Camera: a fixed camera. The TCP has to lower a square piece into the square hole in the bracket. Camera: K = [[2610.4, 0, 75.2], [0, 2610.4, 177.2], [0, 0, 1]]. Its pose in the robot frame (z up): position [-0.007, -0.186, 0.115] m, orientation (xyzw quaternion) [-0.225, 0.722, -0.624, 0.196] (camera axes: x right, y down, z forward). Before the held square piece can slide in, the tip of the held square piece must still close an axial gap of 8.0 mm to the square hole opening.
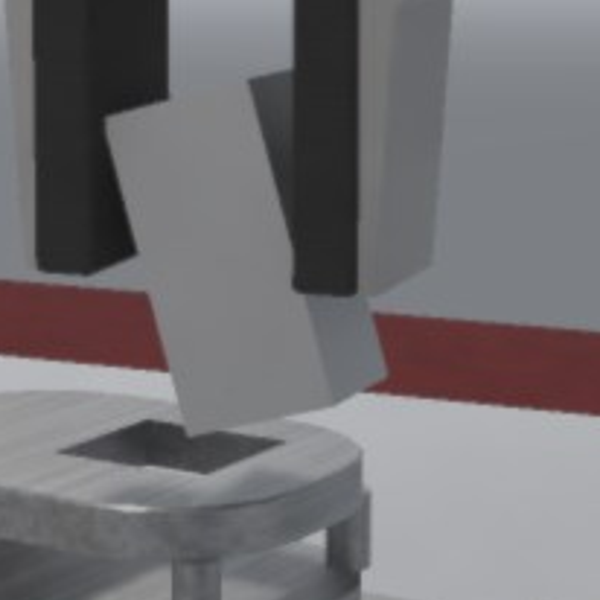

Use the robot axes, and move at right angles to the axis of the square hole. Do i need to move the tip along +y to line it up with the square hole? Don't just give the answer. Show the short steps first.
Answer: Move right ≈ -12.2 mm, along [-0.85, -0.52, 0.00]
Move to the far side ≈ 14.3 mm, along [0.52, -0.85, 0.00]
y: -12.2 × -0.52 + 14.3 × -0.85 = -5.8 mm
=> No

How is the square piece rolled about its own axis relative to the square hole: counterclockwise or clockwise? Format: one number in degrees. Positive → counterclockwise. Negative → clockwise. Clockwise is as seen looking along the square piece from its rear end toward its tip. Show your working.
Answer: Across its tip, its midline runs from [218, 421] to [361, 391]
Matched to the square hole, that would run from [223, 418] to [356, 393]
So it's rolled about 9° counterclockwise
=> 9

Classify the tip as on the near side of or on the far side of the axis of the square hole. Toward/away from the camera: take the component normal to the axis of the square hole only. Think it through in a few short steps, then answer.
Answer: Tip at [288, 406], square hole at [172, 447]
Gap along the axis ≈ 8.0 mm
Pushed straight in, it lands at [288, 482]
Its miss has a component of 34.3 px to the near side
Scale that way ≈ 2.39 px/mm
Offset = 34.3 / 2.39 = 14.4 mm
=> Near side

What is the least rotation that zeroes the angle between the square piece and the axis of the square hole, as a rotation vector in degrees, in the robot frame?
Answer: [2, -17, 0]

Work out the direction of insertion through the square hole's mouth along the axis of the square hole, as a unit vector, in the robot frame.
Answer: [0.00, 0.00, -1.00]

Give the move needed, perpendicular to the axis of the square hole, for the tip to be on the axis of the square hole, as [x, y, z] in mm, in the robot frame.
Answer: [17.8, -5.9, 0.0]

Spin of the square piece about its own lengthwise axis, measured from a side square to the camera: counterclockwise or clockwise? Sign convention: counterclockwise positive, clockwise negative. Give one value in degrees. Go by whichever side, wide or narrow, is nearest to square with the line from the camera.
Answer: -23

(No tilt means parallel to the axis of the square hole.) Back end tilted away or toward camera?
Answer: away

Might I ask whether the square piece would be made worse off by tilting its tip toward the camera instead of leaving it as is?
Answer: Yes

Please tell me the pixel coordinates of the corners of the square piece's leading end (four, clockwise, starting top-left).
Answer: [187, 437], [247, 405], [388, 376], [333, 407]

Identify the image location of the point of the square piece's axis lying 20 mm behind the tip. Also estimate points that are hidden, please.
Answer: [238, 216]

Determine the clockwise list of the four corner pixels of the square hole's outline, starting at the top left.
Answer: [53, 452], [147, 419], [289, 441], [199, 477]

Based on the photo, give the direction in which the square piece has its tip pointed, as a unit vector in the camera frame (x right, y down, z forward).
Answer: [0.26, 0.97, 0.00]
